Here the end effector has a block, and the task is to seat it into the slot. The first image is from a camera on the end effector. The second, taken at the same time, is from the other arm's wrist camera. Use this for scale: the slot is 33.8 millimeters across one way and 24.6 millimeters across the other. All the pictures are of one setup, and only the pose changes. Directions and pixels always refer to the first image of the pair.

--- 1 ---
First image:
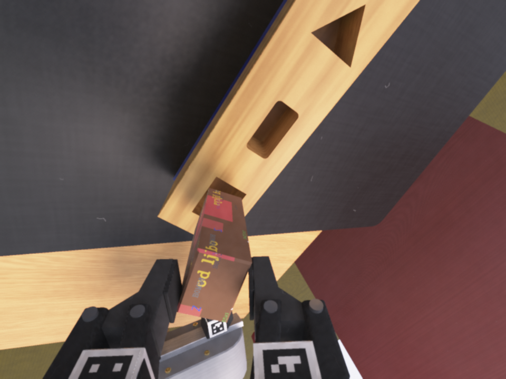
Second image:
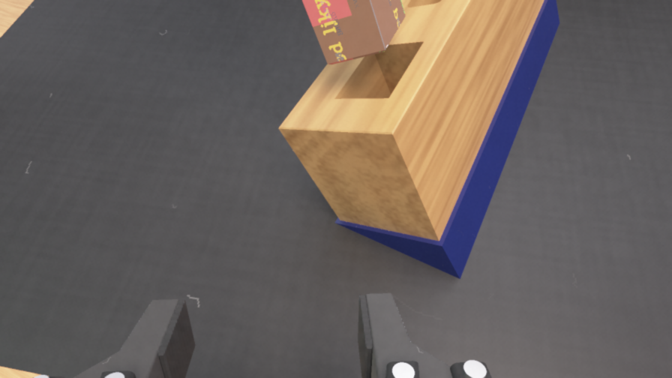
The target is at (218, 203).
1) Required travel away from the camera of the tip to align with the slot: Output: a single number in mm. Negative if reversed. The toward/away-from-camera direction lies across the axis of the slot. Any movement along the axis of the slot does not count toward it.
0

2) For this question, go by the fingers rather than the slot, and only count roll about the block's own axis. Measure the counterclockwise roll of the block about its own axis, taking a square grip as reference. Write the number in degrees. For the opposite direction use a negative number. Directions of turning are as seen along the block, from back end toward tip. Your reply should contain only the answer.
-21

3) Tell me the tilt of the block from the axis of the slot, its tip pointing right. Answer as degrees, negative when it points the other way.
-2

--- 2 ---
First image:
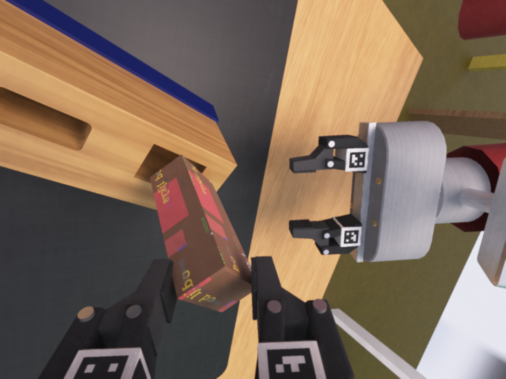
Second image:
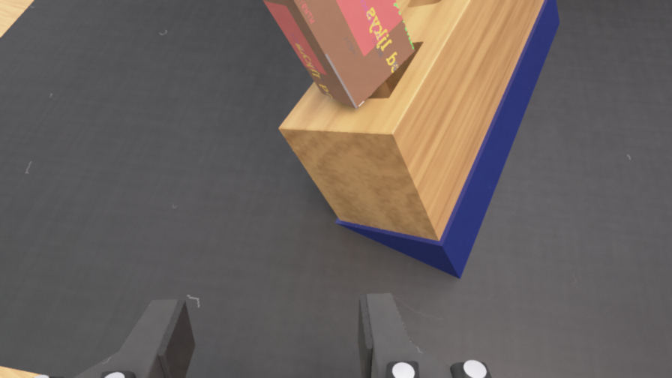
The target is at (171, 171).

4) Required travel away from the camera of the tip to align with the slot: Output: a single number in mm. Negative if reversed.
-5

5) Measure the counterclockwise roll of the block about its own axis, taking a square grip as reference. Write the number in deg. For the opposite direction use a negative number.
28

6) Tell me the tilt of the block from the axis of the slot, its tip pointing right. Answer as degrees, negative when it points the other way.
-4

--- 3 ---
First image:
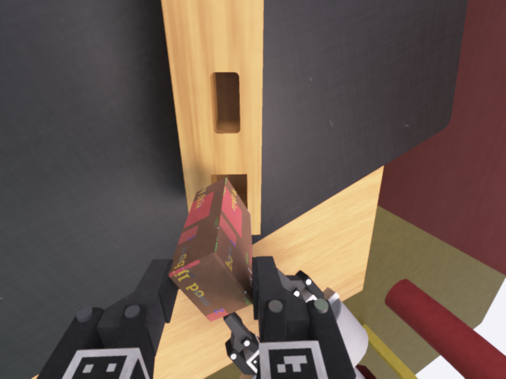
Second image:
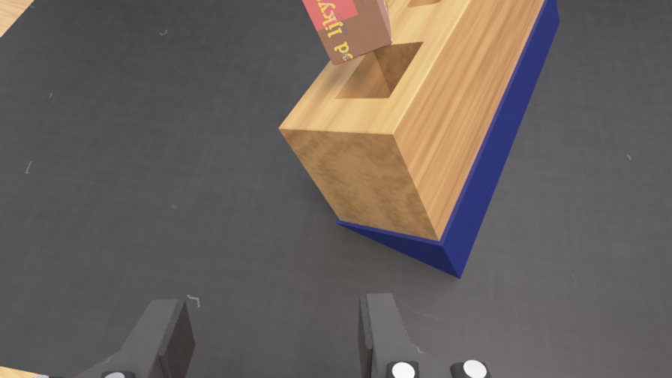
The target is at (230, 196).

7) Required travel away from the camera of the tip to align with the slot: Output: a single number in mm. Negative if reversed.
2

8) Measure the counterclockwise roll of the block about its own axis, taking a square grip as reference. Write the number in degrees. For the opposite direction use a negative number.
29

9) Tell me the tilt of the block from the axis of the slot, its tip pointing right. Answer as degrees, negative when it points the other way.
1

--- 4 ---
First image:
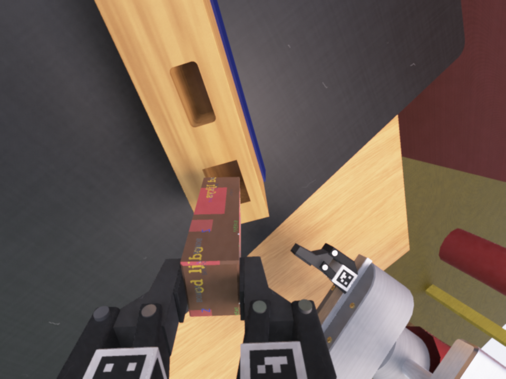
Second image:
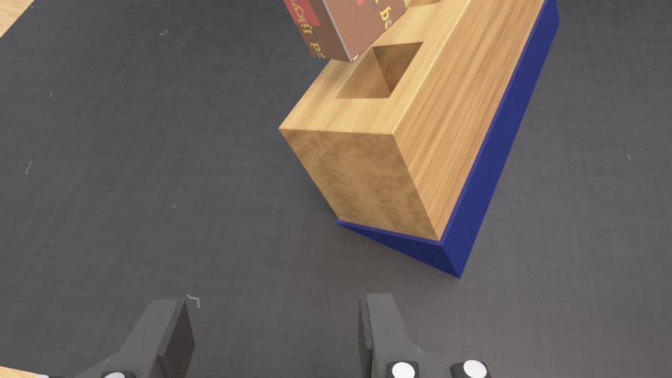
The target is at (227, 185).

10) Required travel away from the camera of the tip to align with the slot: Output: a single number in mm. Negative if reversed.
-1

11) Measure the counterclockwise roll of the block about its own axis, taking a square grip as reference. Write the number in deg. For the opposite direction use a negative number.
0

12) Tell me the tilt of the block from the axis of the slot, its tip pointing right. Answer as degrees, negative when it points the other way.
0

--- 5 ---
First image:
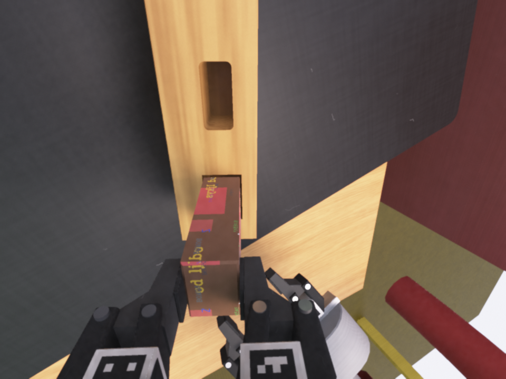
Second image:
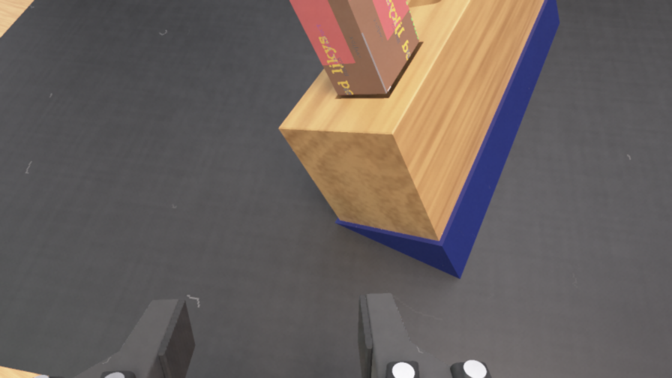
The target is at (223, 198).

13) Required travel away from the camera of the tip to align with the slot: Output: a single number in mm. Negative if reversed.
0

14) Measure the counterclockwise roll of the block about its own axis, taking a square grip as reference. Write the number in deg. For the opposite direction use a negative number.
0

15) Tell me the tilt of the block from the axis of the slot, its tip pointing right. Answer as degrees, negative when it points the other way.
0

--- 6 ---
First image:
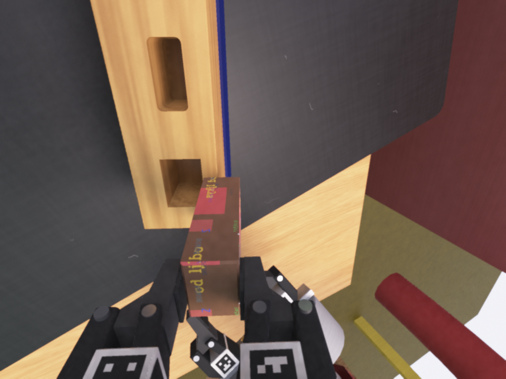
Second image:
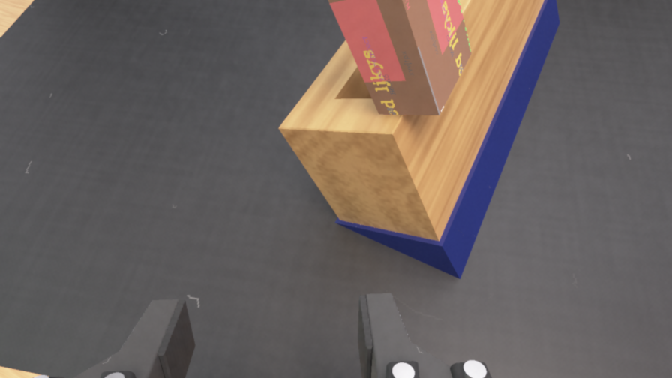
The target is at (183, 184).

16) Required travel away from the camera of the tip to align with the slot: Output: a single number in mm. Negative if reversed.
-3

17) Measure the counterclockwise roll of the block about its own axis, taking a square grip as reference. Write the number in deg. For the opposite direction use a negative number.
0

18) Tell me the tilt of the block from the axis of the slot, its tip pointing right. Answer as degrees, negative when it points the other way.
0
